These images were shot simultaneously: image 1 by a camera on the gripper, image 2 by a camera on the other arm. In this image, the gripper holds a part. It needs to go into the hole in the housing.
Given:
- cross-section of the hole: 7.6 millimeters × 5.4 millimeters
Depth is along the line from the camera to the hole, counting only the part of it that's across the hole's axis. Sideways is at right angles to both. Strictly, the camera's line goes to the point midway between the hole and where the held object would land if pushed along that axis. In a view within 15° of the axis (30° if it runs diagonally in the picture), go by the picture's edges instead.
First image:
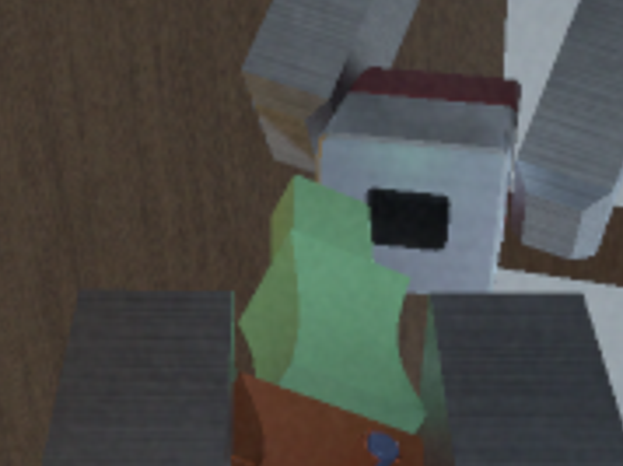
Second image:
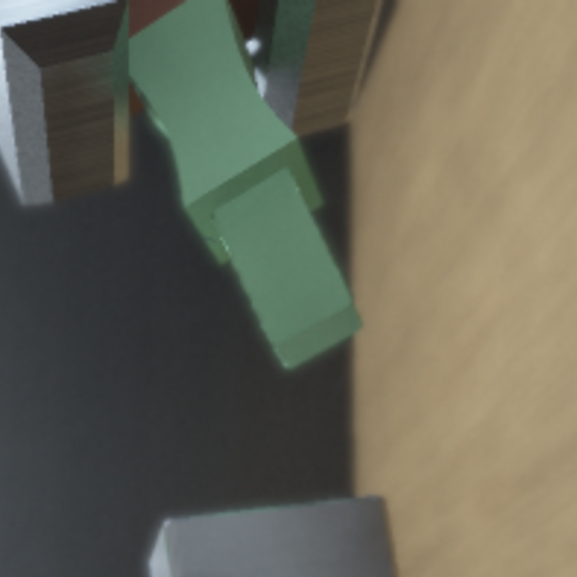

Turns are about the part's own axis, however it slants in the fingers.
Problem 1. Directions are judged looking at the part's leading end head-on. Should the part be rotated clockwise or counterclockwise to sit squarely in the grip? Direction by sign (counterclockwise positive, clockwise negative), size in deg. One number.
-25

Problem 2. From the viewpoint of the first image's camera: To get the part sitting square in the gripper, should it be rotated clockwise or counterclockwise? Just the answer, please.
Counterclockwise
